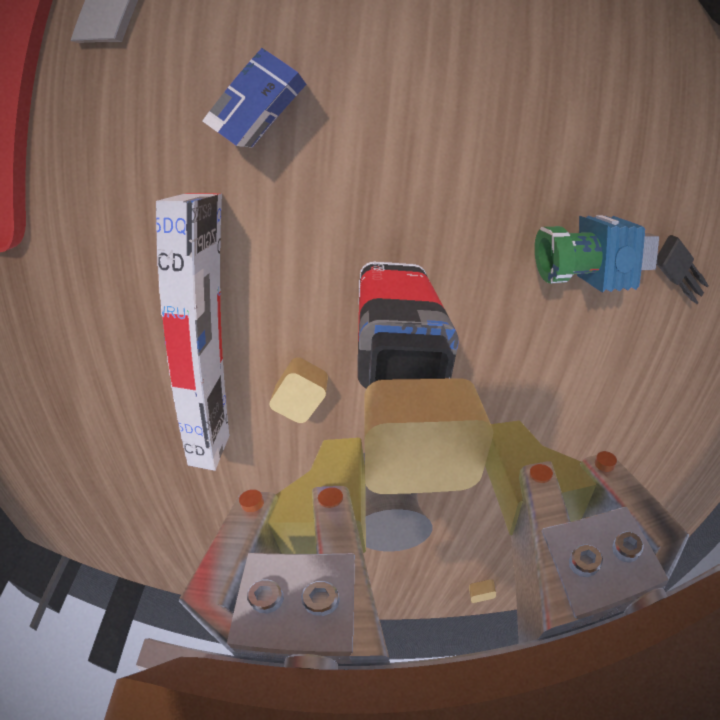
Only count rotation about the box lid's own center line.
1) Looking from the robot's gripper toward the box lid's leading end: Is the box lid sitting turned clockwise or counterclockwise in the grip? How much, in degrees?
5° clockwise

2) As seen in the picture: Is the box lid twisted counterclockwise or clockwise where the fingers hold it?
Clockwise

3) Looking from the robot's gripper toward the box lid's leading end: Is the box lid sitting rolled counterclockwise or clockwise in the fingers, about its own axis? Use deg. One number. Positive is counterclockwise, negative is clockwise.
-5

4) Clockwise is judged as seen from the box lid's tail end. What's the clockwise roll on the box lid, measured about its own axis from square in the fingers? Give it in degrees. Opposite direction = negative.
5
